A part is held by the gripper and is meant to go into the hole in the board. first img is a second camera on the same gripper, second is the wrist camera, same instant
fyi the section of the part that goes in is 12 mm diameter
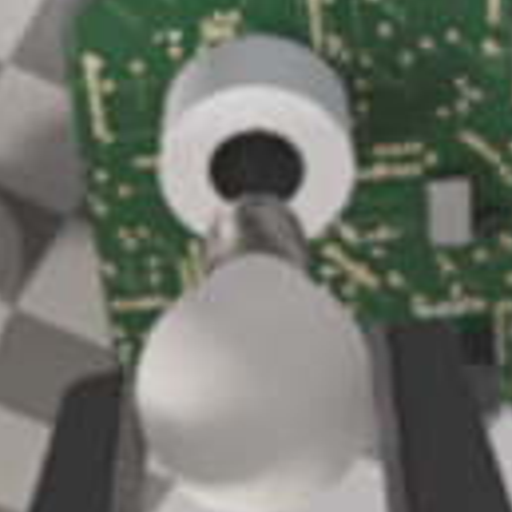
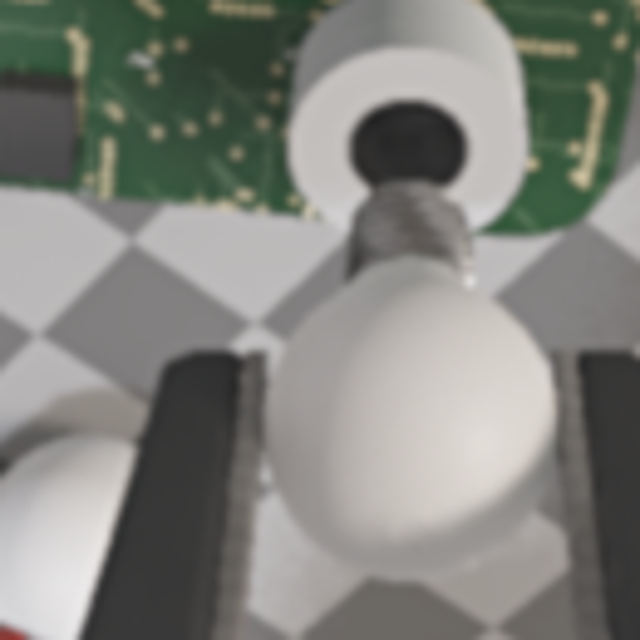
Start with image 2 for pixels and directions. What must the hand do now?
It's lined up and straight, so slide it straight in.
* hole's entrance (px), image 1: (256, 170)
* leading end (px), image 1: (256, 234)
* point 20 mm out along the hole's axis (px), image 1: (256, 269)
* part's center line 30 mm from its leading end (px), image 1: (256, 415)
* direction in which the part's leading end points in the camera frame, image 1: [0.01, -0.44, 0.90]
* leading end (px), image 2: (409, 229)
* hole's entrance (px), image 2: (408, 150)
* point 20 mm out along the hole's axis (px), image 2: (409, 273)
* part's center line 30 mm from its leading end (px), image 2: (409, 455)
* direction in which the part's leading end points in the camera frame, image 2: [0.01, -0.44, 0.90]
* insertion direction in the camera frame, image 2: [0.00, -0.44, 0.90]
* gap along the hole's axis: 13.4 mm
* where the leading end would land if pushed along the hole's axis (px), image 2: (408, 149)
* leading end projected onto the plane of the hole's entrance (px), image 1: (256, 170)

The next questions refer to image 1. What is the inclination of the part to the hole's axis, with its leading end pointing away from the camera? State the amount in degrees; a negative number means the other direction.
0
